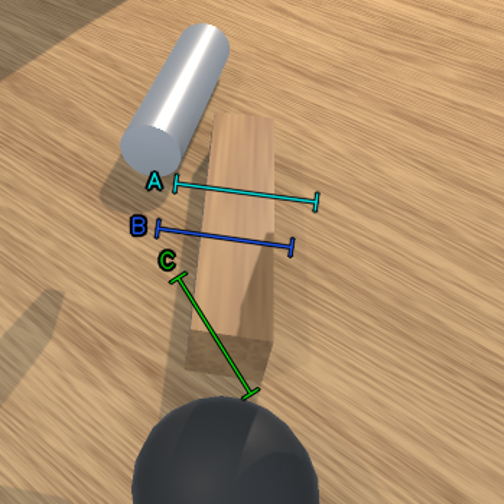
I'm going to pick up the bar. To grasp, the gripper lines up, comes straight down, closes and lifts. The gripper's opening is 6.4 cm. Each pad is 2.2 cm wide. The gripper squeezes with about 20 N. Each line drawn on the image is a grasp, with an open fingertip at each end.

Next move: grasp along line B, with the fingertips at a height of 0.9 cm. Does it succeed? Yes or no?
Yes
